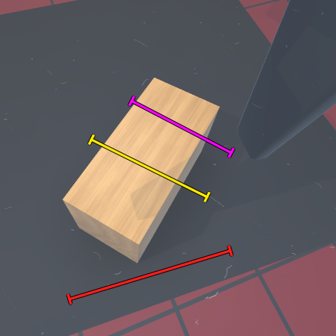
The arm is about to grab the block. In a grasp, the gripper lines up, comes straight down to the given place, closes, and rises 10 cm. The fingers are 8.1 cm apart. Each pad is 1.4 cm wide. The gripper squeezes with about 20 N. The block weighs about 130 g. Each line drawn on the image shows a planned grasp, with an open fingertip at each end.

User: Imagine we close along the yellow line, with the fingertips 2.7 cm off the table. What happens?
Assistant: It's held firmly, and lifts cleanly.
